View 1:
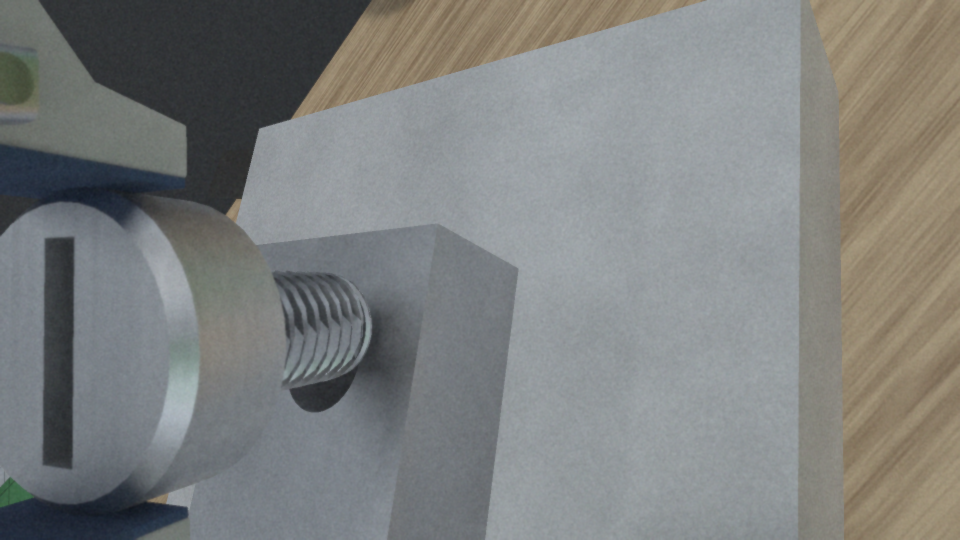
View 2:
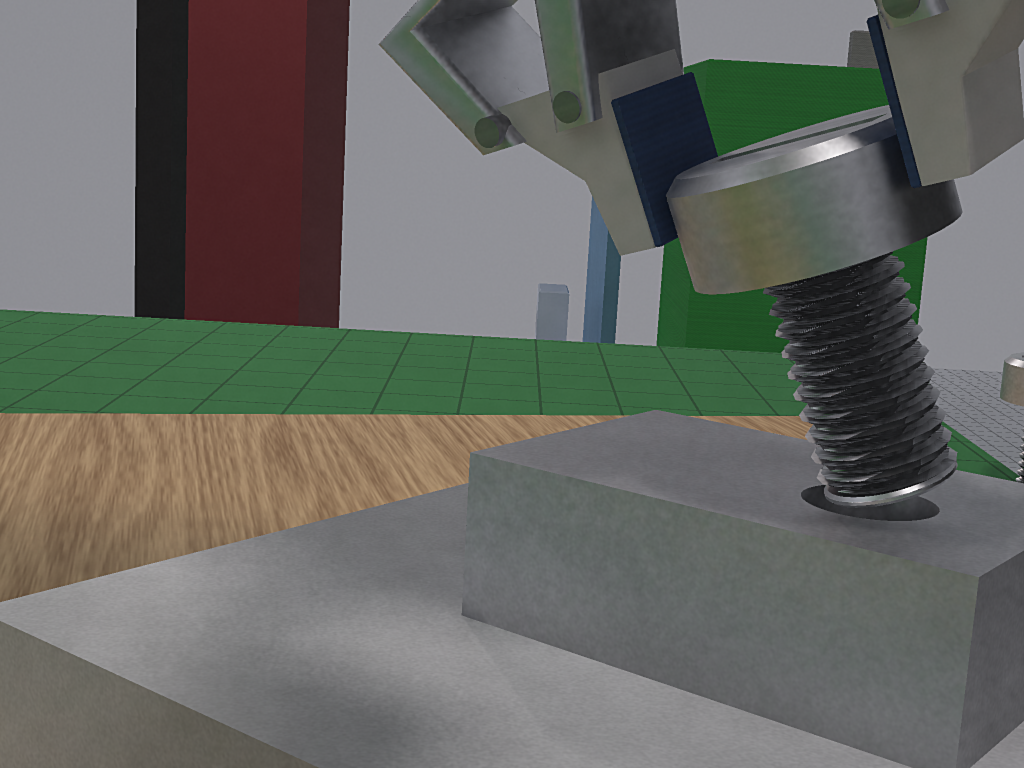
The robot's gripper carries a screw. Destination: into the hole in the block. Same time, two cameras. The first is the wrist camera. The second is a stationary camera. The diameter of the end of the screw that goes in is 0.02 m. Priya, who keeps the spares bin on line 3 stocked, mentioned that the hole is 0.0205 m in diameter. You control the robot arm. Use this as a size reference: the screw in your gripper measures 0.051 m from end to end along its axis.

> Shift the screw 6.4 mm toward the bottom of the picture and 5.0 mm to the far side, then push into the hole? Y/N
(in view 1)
No. Swing the screw's tail end 14 deg toward the top of the picture and 16 deg to the far side, pivoting on its tip. Then make that move, and guide it straight in.
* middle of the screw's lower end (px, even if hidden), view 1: [328, 325]
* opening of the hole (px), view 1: [322, 359]
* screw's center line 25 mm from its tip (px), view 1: [229, 334]
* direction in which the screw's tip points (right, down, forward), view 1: [0.38, 0.02, 0.92]
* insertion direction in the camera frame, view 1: [0.57, 0.29, 0.76]
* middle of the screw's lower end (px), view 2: [891, 482]
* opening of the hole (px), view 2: [869, 501]
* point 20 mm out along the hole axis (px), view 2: [883, 371]
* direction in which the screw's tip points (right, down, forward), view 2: [0.31, 0.93, 0.18]
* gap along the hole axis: 5.2 mm
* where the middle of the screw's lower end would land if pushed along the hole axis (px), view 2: [887, 516]
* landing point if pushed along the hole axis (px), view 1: [349, 331]
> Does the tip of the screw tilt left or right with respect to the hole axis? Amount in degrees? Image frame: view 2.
20 deg right
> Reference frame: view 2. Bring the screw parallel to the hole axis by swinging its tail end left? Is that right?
no
